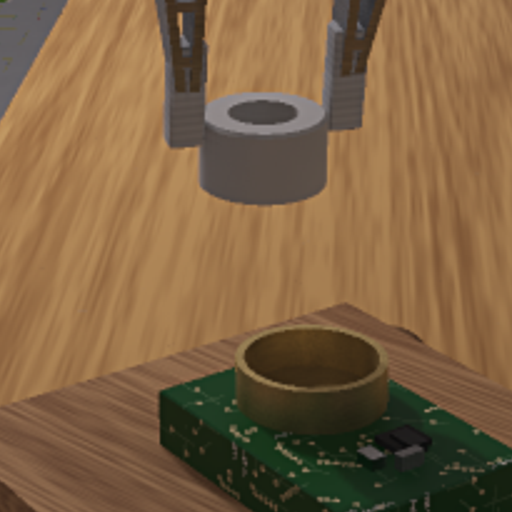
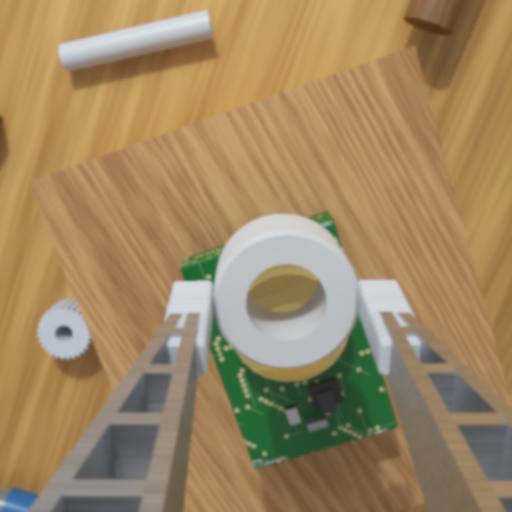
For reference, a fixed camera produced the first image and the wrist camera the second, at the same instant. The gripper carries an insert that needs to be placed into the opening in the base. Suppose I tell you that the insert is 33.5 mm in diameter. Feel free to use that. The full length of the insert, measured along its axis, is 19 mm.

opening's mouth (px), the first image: (311,357)
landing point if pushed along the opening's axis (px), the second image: (275,245)
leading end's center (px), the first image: (262,180)
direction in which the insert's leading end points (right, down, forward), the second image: [0.03, -0.25, 0.97]
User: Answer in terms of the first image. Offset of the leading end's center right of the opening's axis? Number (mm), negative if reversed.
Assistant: -13.0
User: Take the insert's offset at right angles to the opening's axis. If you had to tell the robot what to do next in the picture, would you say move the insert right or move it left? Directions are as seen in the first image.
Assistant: I'd say move it right.
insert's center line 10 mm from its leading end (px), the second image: (283,290)
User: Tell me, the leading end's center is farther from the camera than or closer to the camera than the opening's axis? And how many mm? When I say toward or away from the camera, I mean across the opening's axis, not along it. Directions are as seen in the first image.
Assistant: 23.8 mm farther
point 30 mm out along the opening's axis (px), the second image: (296,361)
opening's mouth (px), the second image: (289,325)
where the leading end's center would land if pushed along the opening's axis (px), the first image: (262,317)
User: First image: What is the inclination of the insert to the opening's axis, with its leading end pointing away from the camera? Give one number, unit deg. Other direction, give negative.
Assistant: 2
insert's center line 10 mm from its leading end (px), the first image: (262,144)
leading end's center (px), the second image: (281,278)
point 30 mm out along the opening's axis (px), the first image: (312,249)
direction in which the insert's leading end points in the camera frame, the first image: [0.03, 0.93, 0.38]
